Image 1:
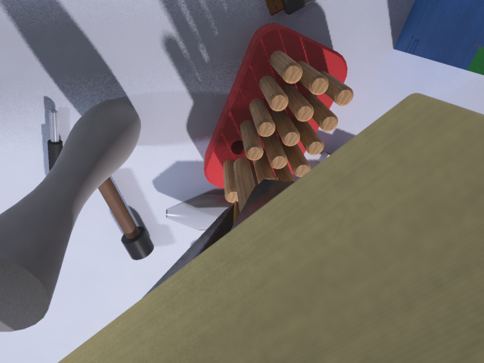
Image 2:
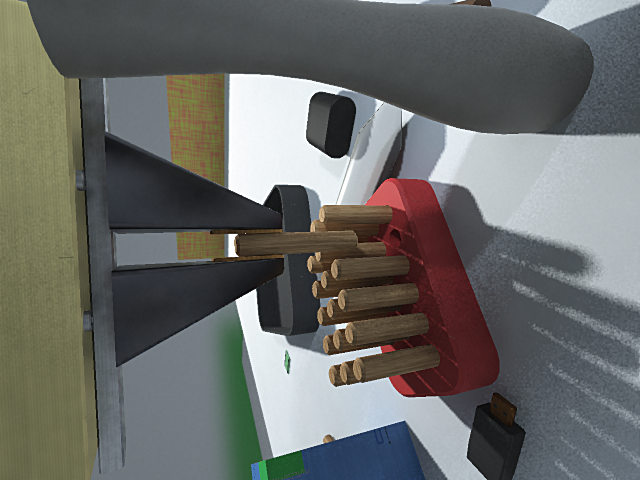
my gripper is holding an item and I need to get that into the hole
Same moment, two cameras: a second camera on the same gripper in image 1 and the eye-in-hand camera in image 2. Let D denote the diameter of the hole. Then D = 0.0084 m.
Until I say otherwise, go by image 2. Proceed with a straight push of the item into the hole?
Yes. It's lined up and straight, so slide it straight in.
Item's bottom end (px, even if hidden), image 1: [241, 164]
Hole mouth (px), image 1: [238, 147]
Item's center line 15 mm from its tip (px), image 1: [244, 179]
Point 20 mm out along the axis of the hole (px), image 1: [241, 164]
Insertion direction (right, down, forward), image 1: [-0.08, -0.50, 0.86]
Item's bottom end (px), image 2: [354, 240]
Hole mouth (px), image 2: [394, 238]
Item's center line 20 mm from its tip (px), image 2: [307, 242]
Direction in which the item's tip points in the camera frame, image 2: [0.93, -0.05, 0.36]
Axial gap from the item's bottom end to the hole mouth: 19.4 mm
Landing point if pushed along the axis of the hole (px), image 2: [394, 238]
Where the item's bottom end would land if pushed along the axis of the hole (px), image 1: [238, 147]
